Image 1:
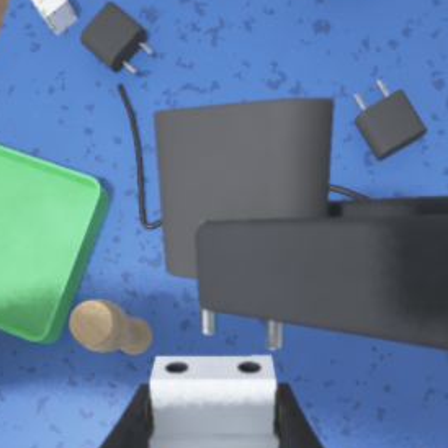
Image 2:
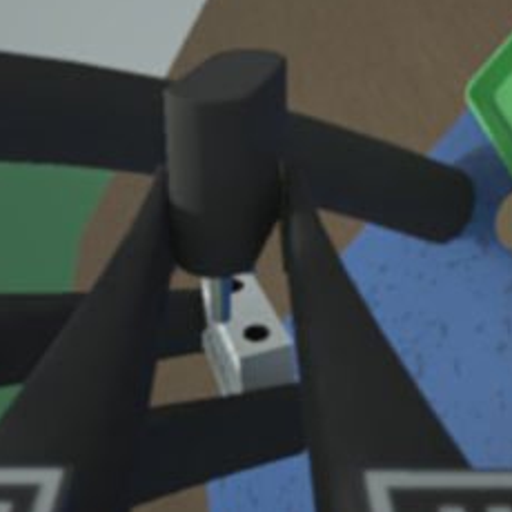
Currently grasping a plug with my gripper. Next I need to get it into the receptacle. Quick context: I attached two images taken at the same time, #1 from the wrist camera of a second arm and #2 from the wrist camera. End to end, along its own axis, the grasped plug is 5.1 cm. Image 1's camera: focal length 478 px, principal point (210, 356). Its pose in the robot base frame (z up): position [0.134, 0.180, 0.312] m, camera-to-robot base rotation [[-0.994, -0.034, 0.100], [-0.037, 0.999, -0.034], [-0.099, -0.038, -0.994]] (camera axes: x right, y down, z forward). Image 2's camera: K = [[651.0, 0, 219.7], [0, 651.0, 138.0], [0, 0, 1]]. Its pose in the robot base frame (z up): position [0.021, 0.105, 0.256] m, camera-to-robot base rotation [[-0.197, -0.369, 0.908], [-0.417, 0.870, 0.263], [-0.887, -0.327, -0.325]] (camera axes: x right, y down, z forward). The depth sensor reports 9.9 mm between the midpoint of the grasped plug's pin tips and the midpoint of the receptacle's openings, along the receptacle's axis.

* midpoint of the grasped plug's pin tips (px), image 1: (240, 339)
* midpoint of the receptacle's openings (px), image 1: (213, 367)
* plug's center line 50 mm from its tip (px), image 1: (237, 110)
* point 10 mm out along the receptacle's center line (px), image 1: (212, 333)
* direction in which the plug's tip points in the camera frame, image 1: [0.04, 0.91, 0.41]
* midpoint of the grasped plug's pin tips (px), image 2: (235, 294)
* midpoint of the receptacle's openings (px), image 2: (243, 308)
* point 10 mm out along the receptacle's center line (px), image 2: (240, 273)
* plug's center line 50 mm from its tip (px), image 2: (230, 75)
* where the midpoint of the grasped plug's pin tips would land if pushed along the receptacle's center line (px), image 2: (239, 329)
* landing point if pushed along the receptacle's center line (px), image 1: (240, 373)
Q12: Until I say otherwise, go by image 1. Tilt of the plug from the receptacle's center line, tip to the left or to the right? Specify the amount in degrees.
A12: right, 1 deg
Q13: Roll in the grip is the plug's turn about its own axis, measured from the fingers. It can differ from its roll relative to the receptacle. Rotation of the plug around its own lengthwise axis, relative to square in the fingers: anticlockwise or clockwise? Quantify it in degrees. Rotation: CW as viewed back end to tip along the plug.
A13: clockwise, 17 deg
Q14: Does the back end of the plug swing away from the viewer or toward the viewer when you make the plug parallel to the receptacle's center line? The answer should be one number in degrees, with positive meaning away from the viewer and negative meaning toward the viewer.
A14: -5
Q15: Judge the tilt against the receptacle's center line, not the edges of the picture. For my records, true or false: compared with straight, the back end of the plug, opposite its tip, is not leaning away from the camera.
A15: False
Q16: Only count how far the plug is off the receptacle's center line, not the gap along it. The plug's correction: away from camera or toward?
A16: Away from the camera.
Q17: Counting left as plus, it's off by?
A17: -7 mm
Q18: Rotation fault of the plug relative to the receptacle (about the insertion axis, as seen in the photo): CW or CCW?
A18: CW
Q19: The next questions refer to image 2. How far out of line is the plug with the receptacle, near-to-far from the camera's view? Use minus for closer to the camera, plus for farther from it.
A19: -8 mm
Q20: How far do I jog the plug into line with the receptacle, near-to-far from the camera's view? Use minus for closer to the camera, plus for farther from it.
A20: +8 mm
